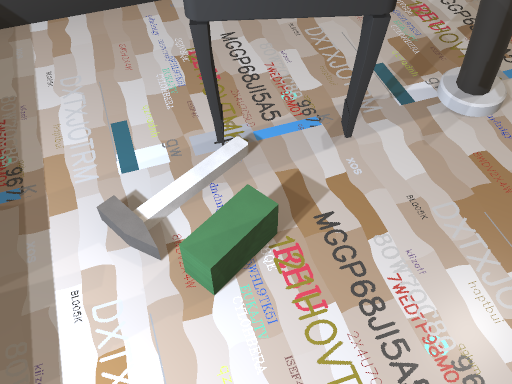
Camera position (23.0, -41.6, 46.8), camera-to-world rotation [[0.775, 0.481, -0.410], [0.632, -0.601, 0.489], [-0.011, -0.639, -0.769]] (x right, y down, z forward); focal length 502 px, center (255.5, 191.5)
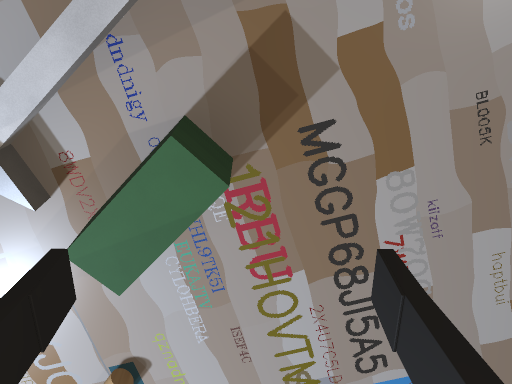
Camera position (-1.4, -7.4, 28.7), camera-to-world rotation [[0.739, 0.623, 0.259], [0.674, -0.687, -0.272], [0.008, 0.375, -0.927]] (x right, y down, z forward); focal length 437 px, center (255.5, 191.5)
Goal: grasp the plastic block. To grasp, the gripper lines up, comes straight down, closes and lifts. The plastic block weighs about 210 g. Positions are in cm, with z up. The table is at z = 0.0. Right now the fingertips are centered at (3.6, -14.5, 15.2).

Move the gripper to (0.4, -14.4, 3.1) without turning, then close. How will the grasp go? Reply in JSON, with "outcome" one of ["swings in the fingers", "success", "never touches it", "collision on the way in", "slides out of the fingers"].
{"outcome": "slides out of the fingers"}

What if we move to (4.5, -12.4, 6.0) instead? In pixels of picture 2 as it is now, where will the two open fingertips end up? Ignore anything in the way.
(170, 166) and (368, 167)

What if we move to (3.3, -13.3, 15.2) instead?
(82, 248) and (391, 248)
